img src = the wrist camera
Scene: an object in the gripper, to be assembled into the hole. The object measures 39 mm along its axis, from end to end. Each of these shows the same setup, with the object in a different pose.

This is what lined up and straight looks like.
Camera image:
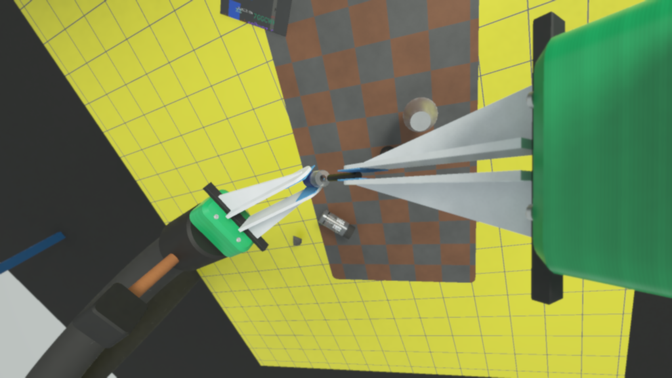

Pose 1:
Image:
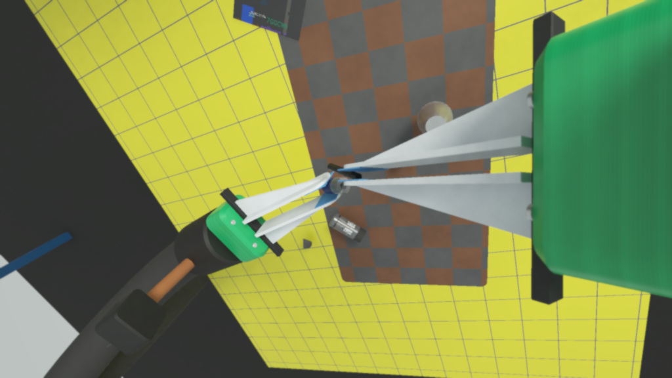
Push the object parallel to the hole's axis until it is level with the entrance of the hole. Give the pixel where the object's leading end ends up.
(328, 166)

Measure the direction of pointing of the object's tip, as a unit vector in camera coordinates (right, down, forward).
[-0.51, -0.27, 0.82]

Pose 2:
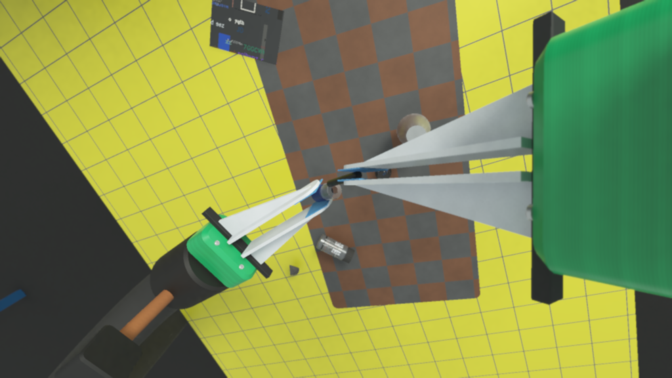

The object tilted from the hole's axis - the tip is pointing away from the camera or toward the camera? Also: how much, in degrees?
away, 3°

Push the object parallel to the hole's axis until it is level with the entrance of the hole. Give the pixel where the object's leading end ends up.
(329, 183)

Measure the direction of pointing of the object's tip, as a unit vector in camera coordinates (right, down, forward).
[-0.52, 0.13, 0.84]
